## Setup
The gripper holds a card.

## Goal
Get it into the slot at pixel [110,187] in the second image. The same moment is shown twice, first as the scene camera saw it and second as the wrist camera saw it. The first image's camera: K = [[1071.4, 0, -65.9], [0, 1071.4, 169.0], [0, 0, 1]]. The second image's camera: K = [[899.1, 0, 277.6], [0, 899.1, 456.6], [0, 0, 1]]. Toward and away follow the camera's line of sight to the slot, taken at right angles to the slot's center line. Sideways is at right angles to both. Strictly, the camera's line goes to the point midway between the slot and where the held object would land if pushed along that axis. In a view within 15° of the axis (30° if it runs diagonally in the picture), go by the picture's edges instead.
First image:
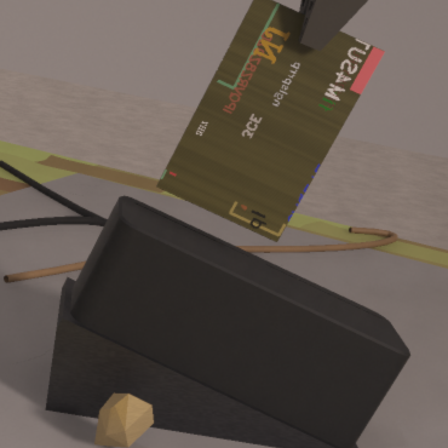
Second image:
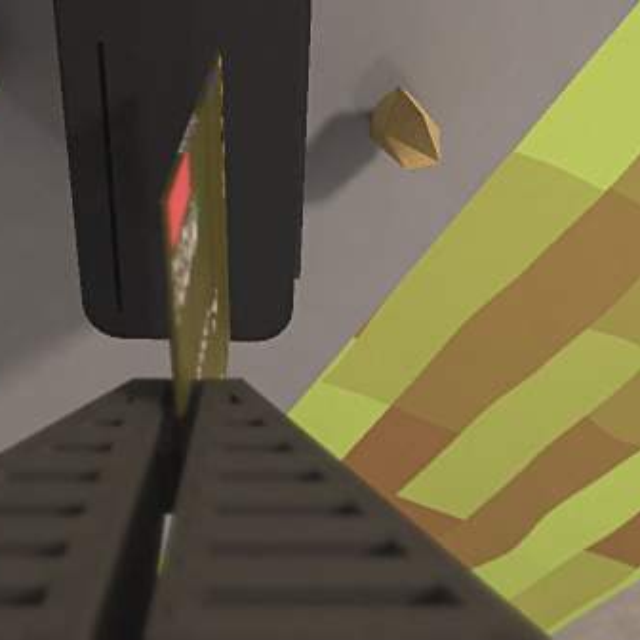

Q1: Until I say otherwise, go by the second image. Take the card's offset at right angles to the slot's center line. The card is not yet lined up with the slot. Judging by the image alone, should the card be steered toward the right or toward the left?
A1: Toward the left
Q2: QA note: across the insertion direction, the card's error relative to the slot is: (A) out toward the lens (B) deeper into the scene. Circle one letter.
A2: A
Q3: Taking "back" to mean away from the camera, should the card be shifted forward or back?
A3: back
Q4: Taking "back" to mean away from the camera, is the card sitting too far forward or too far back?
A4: too far forward
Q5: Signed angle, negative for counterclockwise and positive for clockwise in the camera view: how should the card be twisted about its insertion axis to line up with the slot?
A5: 2°
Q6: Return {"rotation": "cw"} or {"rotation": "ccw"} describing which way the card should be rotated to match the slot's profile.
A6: {"rotation": "cw"}
